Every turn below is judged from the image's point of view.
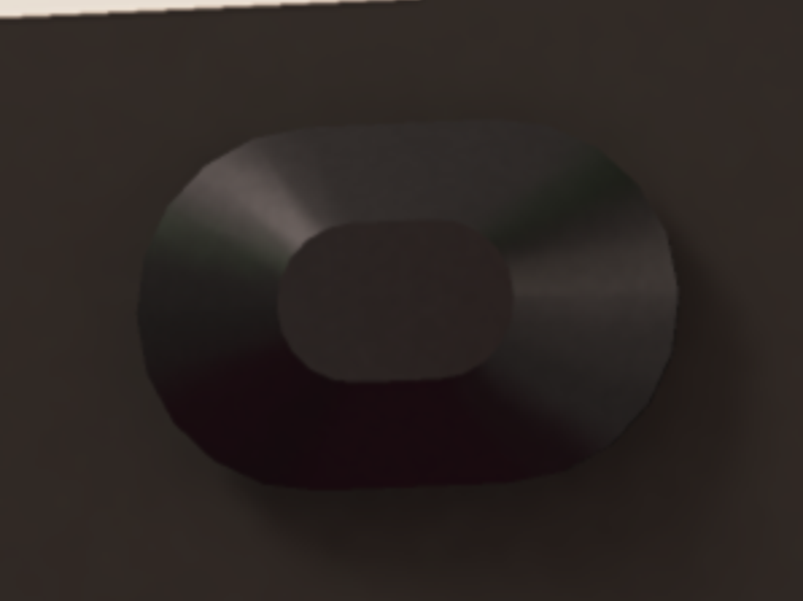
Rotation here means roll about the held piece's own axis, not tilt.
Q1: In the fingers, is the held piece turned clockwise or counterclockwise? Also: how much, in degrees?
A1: 21° counterclockwise
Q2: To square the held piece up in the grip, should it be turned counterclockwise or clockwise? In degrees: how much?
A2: 21° clockwise
